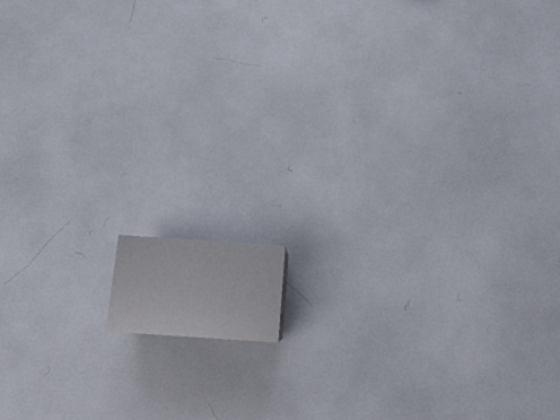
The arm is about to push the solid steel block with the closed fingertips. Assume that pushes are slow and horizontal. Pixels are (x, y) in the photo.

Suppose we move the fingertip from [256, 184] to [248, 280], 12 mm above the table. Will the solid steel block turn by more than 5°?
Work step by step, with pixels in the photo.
In the photo, it goes mostly down.
The center of mass is at [205, 290].
The push's line passes right of the center of mass.
Pushing down, right of the center of mass, turns it clockwise.
Answer: Yes
